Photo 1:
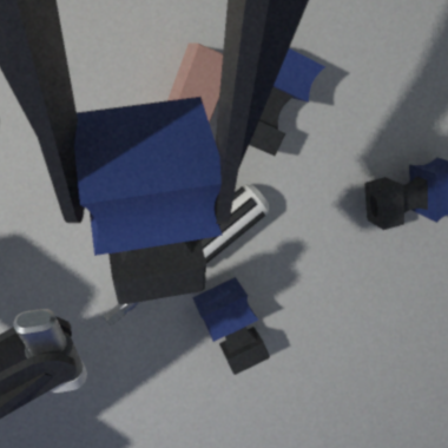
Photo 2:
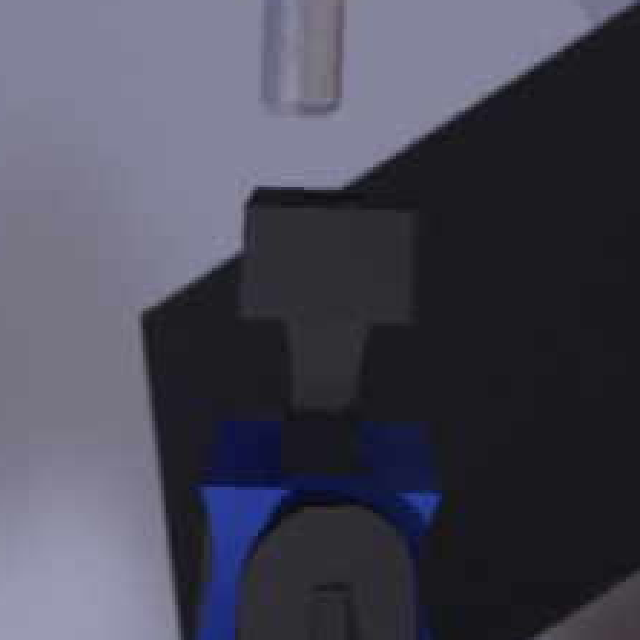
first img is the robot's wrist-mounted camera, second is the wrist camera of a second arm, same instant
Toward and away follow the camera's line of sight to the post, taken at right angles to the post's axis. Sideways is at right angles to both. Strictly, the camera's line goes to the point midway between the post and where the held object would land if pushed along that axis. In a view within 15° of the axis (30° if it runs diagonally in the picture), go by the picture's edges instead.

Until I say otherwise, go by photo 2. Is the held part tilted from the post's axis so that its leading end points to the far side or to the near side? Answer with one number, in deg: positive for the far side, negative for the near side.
0
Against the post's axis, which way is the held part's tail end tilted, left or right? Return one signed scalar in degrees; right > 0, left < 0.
0
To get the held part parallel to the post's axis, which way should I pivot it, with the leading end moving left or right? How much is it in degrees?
0°
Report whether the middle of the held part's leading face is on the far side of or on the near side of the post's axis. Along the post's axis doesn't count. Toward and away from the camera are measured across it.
Far side
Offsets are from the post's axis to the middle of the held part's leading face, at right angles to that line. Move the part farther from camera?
No
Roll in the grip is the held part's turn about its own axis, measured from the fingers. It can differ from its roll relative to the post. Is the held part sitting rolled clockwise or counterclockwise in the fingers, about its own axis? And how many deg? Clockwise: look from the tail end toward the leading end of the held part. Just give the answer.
10° counterclockwise
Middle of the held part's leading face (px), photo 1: (156, 268)
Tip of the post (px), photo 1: (33, 319)
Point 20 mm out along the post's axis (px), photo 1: (13, 282)
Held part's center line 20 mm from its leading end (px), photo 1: (152, 224)
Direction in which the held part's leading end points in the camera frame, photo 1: [0.00, 0.54, 0.84]
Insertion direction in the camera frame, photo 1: [0.00, 0.54, 0.84]
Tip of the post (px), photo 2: (299, 115)
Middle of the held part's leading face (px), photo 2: (331, 196)
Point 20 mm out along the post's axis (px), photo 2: (288, 348)
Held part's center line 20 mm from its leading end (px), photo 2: (324, 373)
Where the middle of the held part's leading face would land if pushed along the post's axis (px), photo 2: (335, 110)
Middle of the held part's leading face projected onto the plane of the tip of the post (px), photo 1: (158, 286)
